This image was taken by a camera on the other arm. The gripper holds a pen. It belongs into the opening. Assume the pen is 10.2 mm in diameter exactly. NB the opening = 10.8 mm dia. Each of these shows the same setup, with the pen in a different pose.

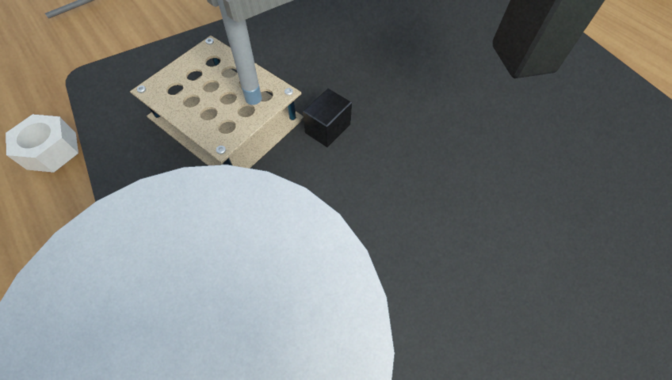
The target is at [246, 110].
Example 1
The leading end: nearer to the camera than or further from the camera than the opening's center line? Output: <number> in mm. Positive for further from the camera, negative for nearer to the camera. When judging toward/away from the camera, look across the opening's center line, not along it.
+3

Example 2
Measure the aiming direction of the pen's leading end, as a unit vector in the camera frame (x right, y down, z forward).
[-0.02, 0.44, 0.90]

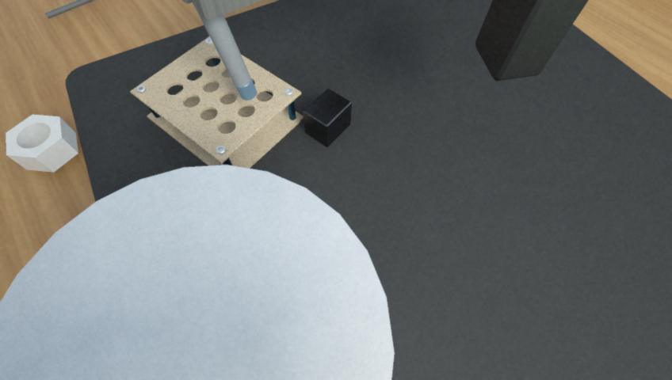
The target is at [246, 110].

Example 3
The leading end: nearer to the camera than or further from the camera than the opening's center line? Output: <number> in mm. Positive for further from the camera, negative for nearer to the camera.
+2

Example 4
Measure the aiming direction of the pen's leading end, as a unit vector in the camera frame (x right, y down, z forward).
[0.10, 0.39, 0.91]
